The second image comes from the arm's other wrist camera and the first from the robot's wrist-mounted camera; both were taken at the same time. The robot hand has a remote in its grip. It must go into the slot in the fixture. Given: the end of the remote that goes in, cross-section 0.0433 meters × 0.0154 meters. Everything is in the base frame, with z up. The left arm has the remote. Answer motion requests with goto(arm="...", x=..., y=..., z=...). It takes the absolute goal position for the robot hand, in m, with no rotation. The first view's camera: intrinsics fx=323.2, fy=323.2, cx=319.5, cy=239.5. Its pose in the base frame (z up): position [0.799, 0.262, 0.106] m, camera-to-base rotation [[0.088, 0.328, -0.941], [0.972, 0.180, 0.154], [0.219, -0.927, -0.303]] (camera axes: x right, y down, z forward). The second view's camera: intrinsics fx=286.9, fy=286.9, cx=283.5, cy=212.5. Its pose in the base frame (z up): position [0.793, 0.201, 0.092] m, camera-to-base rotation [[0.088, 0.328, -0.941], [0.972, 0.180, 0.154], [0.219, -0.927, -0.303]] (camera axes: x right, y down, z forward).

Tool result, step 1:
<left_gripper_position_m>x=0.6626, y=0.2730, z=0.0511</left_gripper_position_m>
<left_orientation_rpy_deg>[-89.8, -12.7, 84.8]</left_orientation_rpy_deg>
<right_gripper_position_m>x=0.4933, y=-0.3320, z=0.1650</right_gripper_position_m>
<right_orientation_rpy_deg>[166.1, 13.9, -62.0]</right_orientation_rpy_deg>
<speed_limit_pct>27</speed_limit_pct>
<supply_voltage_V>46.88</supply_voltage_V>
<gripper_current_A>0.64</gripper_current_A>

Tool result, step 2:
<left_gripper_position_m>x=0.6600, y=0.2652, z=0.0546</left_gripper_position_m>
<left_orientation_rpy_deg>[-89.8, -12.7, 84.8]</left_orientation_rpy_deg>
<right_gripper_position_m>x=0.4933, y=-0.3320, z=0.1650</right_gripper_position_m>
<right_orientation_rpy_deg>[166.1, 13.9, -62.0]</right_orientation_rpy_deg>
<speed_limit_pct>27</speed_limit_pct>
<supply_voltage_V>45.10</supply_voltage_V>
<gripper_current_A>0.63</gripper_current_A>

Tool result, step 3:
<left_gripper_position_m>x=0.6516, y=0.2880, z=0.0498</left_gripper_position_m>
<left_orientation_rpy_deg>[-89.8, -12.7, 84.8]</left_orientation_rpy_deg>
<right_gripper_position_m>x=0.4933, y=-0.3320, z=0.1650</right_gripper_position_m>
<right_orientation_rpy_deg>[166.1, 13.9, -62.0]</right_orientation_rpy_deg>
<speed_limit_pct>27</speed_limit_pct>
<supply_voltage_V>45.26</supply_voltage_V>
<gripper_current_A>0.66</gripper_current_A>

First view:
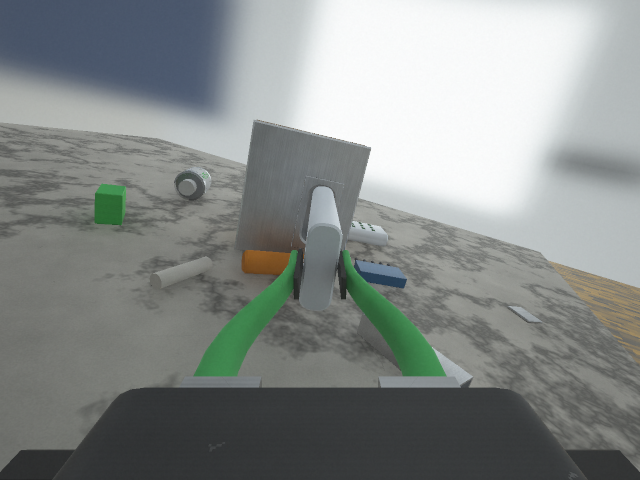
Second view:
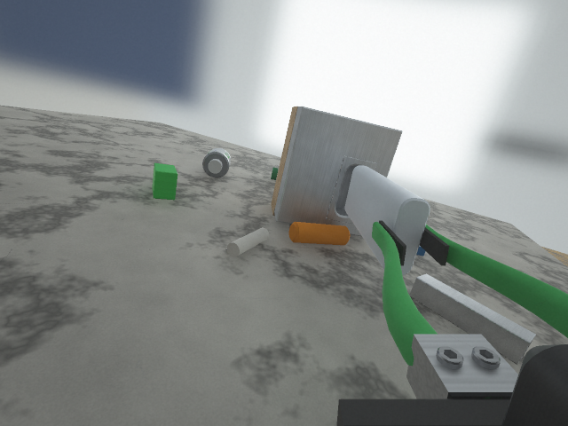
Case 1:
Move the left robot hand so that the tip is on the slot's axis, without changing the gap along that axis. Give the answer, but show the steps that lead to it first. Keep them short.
Now at x=0.6516, y=0.2880, z=0.0498
Move by x=0.0000, y=-0.0001, z=-0.0045
x: 0.6516 + 0.0000 = 0.6516
y: 0.2880 - 0.0001 = 0.2879
z: 0.0498 - 0.0045 = 0.0453
Final answer: goto(arm="left", x=0.6516, y=0.2879, z=0.0453)
